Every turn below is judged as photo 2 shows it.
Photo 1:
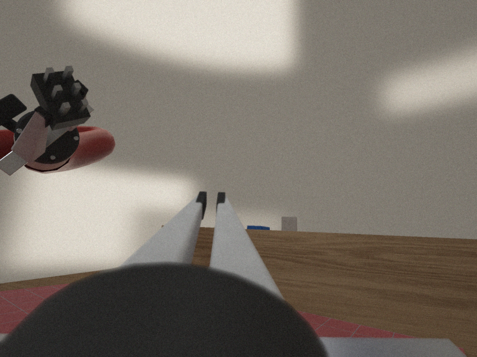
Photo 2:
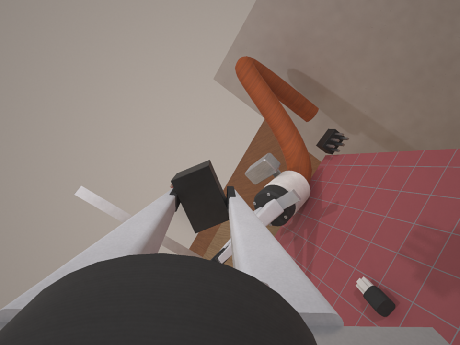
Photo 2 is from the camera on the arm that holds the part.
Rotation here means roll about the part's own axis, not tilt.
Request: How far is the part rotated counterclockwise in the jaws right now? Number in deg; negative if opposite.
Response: 25
